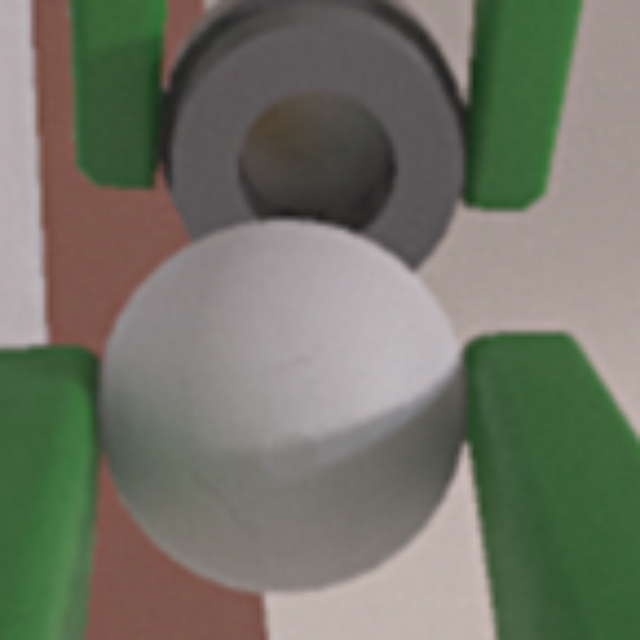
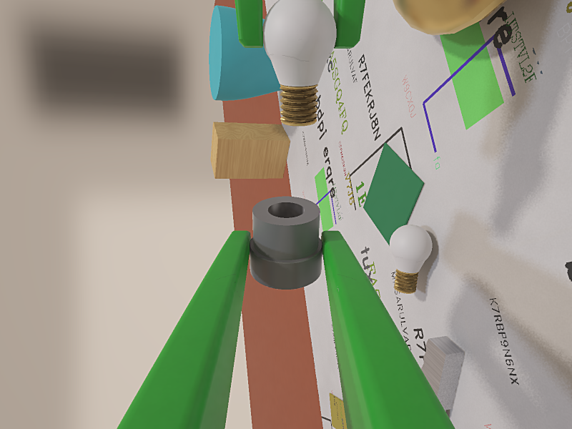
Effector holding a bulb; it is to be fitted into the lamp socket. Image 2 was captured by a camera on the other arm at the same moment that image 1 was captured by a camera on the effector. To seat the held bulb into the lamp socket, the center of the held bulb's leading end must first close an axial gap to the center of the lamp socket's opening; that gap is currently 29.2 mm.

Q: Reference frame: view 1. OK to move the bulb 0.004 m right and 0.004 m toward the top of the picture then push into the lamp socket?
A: Yes. It's already straight, so go ahead.
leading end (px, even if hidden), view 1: [269, 310]
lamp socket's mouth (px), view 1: [317, 168]
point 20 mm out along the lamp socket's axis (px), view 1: [325, 223]
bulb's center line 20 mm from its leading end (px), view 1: [279, 382]
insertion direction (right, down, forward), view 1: [0.01, -0.19, 0.98]
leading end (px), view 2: [298, 121]
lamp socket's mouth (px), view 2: [286, 209]
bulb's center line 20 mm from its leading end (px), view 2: [299, 54]
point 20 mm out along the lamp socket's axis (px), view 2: [286, 153]
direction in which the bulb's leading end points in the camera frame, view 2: [0.01, 0.88, 0.47]
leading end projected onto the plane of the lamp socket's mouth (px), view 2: [297, 204]
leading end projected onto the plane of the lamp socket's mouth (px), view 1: [265, 218]

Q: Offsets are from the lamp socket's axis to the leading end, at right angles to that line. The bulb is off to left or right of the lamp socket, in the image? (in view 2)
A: Right

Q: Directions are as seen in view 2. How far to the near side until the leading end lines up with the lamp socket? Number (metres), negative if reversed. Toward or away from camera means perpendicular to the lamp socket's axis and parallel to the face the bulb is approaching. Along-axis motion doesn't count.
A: 0.004

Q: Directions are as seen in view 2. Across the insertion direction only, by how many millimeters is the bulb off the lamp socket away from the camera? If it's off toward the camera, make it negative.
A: +4 mm
